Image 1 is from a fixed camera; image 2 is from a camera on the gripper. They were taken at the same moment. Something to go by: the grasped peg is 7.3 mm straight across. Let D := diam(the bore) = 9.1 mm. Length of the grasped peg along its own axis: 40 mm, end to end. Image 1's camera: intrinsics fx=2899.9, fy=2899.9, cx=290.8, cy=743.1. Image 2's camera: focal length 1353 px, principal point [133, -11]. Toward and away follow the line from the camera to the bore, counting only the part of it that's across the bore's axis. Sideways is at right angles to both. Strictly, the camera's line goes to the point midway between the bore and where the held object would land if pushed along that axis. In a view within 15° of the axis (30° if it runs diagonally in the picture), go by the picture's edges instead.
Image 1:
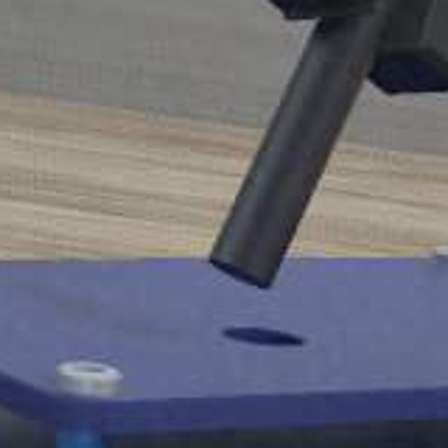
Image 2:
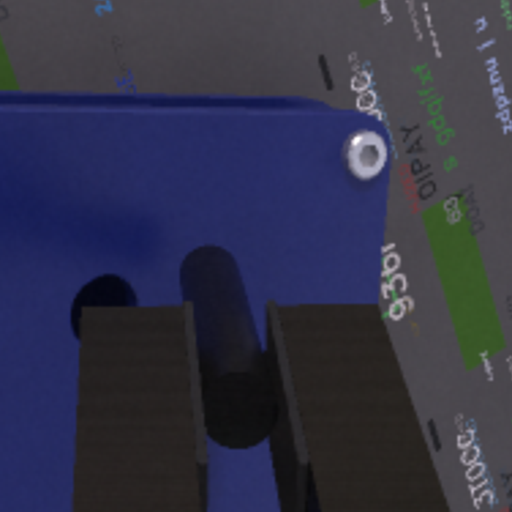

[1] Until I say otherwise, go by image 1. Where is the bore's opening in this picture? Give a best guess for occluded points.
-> [263, 336]
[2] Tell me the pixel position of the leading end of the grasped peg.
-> [238, 274]
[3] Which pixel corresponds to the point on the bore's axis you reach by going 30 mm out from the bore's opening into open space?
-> [295, 59]
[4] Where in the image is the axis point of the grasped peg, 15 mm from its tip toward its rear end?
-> [297, 145]
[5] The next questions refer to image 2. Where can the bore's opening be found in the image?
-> [105, 312]
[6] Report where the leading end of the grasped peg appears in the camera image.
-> [209, 274]
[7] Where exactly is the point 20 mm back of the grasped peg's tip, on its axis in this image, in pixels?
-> [222, 333]
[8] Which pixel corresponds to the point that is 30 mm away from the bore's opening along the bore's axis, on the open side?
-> [229, 396]
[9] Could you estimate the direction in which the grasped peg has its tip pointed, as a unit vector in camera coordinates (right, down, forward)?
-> [-0.01, -0.10, 1.00]
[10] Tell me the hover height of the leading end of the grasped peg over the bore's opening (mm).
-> 8.3 mm
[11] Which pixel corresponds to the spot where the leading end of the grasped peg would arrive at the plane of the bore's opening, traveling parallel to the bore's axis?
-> [176, 257]
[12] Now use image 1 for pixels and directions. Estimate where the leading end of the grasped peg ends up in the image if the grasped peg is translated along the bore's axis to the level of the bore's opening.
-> [229, 351]
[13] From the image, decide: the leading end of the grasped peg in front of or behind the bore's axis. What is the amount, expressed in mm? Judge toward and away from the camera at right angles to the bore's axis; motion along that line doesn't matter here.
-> In front, 10.9 mm
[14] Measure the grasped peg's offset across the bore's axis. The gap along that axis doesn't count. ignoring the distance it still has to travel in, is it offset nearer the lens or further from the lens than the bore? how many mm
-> nearer the lens, 10.9 mm
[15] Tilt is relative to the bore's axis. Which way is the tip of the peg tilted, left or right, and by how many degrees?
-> Left, 18 degrees
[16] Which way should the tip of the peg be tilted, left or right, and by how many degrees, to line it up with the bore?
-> Right, 18 degrees
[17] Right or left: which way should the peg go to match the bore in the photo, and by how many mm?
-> Right, 3.4 mm
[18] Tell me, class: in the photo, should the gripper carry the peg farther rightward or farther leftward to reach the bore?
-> It should carry it farther rightward.
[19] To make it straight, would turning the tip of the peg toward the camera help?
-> No
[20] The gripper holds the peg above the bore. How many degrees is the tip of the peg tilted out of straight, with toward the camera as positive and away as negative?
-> +19°
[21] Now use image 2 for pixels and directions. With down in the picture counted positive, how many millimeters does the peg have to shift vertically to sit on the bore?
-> 10.2 mm
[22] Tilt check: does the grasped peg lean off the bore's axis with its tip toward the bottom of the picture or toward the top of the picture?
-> Up
